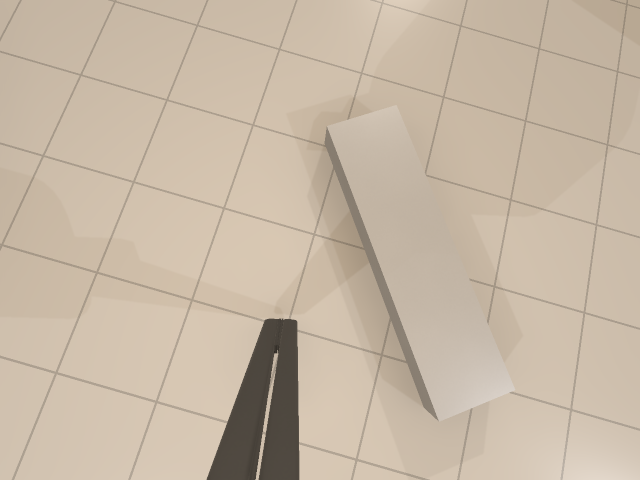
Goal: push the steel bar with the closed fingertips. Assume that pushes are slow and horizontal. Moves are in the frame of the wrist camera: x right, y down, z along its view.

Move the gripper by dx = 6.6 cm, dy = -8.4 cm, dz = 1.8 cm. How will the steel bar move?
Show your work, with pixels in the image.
The push goes from (281, 322) to (409, 155).
In the image, it goes mostly up.
The center of mass is at (409, 253).
The push's line passes left of the center of mass.
Pushing up, left of the center of mass, turns it clockwise.
Answer: It slides, and turns clockwise by about 30° (seen from above).

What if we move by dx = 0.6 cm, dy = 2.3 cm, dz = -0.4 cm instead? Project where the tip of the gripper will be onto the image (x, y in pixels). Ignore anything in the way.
(293, 372)

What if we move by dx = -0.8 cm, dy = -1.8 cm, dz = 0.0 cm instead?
(264, 284)

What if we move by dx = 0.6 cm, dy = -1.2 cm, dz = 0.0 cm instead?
(294, 297)

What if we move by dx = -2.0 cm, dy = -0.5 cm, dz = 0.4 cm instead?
(240, 309)
